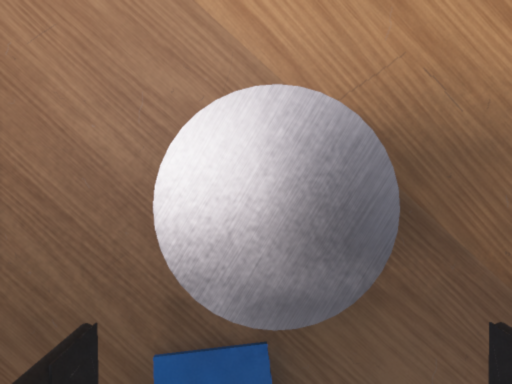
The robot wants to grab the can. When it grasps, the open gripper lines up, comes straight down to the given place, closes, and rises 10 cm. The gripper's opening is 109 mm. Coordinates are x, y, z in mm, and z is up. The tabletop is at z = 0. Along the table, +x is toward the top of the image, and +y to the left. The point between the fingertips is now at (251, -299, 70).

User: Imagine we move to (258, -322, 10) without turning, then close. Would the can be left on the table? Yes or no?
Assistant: Yes
